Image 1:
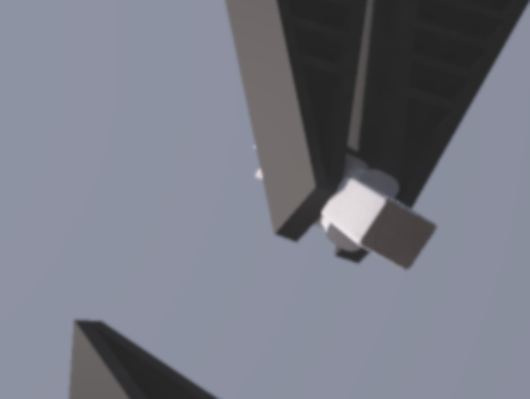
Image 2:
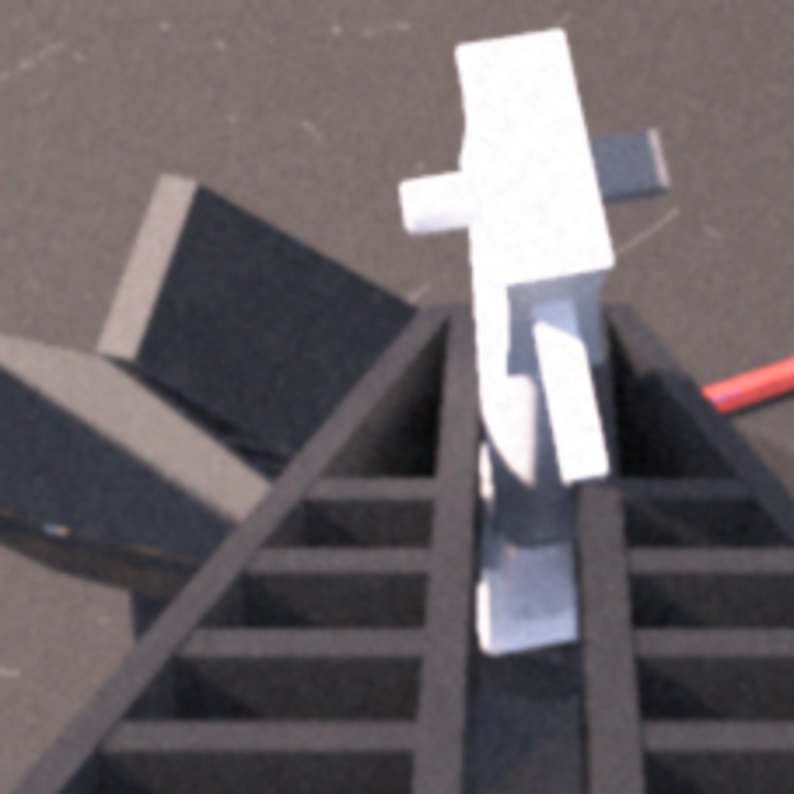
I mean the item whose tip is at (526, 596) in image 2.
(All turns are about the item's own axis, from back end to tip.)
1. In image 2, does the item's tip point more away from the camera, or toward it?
Away

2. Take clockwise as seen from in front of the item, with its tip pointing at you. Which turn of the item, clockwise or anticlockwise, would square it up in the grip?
Anticlockwise
